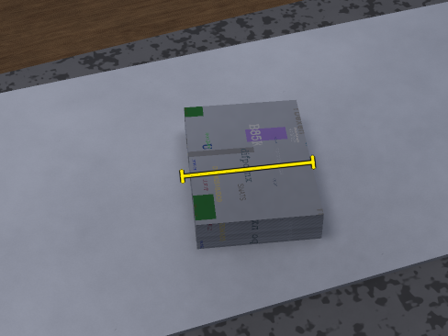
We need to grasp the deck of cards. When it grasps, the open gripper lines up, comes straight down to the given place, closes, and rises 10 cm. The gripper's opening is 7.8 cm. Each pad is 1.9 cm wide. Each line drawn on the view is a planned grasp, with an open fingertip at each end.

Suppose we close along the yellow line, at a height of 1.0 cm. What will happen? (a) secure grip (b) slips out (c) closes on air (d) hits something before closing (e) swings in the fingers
a
